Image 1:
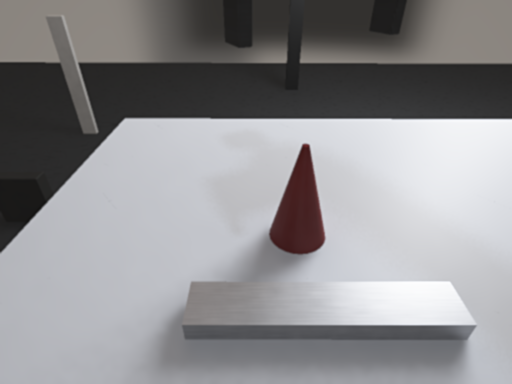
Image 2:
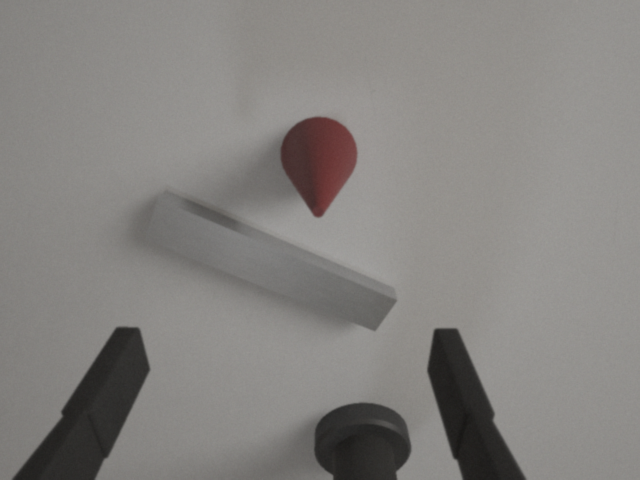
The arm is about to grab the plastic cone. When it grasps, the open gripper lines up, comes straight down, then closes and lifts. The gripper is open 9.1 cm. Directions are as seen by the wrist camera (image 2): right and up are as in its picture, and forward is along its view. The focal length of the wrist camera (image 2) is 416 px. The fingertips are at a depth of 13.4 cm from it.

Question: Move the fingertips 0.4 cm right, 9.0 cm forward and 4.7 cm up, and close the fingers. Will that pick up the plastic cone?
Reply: No
